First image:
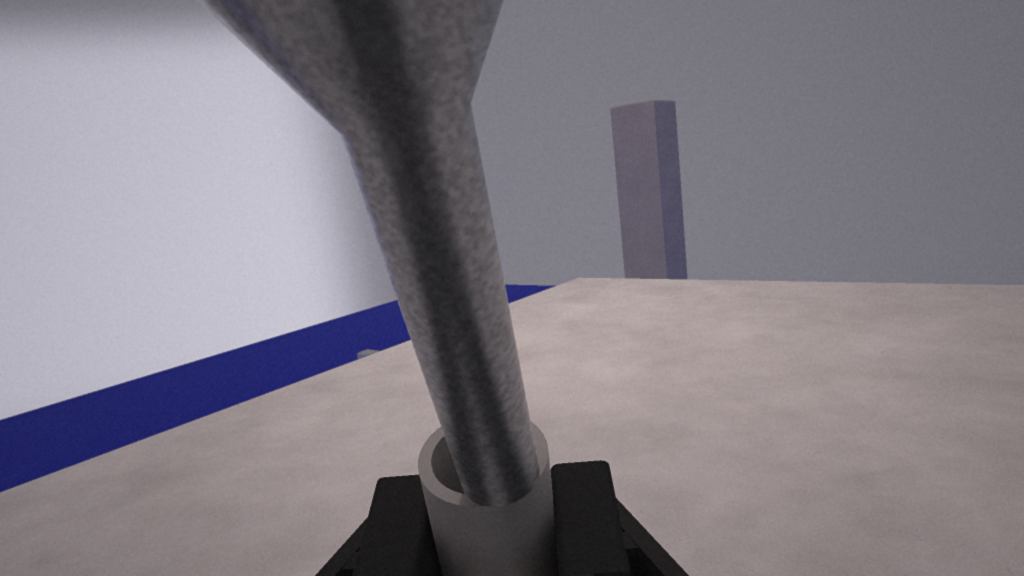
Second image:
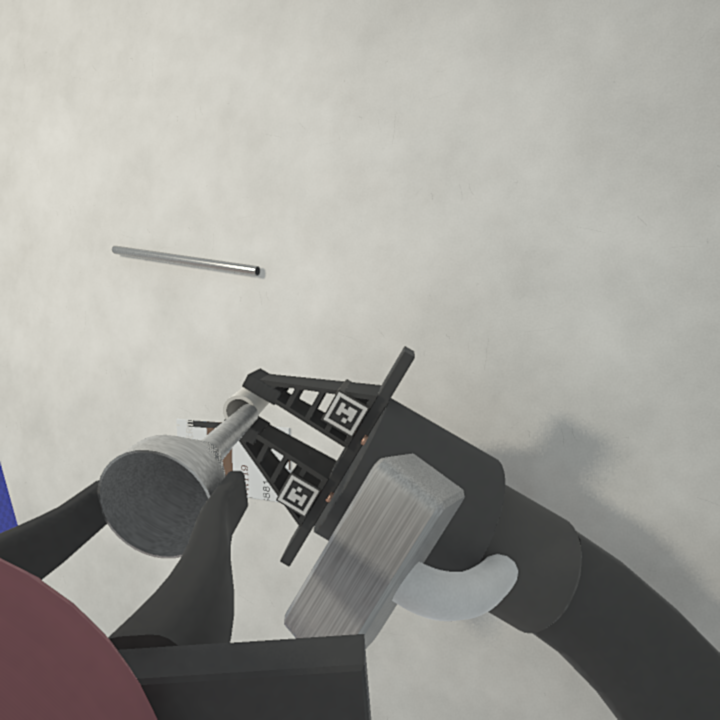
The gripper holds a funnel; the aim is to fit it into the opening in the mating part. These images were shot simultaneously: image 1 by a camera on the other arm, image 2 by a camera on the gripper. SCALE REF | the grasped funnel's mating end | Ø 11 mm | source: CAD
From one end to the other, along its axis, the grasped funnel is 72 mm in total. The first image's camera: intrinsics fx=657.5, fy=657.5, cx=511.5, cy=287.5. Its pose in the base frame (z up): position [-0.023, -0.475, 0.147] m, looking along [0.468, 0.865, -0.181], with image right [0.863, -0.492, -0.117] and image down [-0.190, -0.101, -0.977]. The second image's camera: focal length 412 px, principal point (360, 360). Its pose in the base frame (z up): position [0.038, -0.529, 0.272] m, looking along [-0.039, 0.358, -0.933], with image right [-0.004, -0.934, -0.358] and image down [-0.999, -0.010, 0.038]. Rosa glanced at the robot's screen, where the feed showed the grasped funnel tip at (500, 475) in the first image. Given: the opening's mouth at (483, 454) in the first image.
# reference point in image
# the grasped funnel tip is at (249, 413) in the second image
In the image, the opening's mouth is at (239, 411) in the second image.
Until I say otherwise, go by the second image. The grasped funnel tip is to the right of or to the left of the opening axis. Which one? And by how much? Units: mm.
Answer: Right, 5.1 mm
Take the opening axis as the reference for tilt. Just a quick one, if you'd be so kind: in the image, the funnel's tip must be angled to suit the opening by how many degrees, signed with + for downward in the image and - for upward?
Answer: +4°
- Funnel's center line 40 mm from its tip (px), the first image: (407, 122)
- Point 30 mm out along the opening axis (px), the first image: (445, 223)
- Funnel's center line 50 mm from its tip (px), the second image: (194, 467)
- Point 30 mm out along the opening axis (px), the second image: (213, 435)
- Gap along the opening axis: 1.0 mm
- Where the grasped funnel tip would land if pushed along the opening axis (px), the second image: (249, 412)
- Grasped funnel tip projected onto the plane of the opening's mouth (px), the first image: (501, 482)
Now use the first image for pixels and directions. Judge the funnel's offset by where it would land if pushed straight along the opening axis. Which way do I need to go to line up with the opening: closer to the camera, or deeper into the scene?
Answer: Deeper into the scene.
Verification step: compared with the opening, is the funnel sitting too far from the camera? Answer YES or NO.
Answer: NO
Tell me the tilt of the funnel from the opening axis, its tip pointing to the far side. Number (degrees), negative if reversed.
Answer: -2
